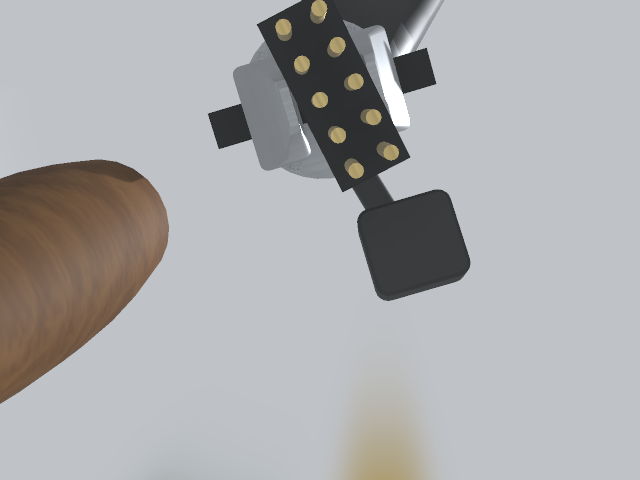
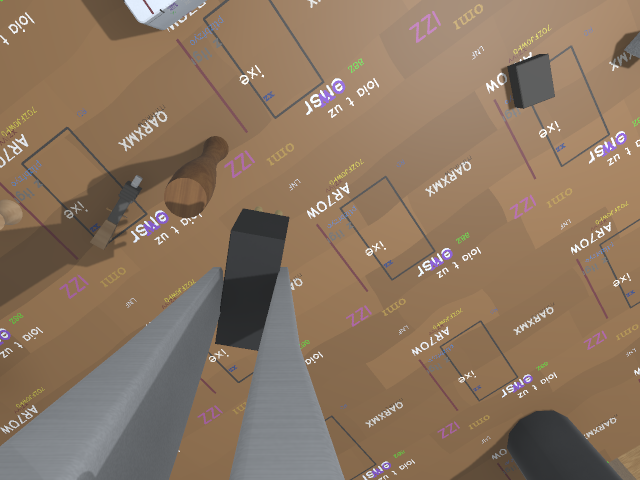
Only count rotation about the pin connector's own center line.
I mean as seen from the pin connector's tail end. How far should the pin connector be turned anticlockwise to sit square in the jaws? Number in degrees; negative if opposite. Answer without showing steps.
10.7

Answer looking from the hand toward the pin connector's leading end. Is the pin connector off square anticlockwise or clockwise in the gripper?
clockwise

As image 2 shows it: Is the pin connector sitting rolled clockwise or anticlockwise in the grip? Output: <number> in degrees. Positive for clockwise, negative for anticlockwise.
10.7

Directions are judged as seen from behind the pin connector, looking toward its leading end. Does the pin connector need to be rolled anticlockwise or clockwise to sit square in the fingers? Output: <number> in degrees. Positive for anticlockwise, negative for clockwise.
10.7
